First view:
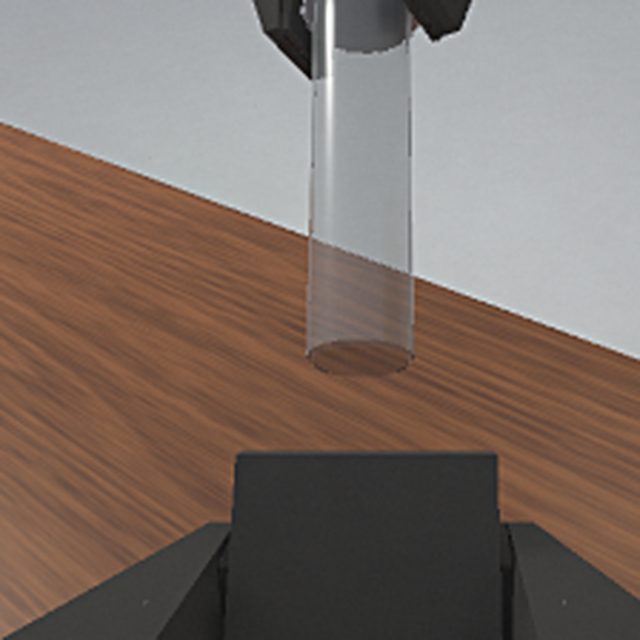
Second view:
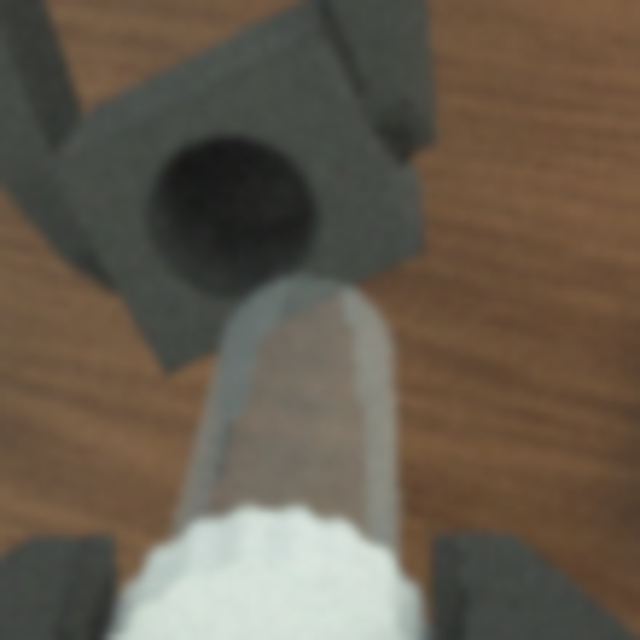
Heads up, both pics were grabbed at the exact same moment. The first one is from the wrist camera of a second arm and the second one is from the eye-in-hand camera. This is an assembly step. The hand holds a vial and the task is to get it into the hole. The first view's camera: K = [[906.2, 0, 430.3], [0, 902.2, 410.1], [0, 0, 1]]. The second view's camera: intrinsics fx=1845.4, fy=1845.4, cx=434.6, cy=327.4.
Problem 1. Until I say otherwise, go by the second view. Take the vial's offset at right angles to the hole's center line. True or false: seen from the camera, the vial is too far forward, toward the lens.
False

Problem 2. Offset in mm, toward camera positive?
-7.8 mm

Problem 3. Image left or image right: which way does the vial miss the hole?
Image right

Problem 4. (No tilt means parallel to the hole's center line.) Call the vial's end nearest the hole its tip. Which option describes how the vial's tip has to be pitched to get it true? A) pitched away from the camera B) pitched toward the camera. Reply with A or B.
B
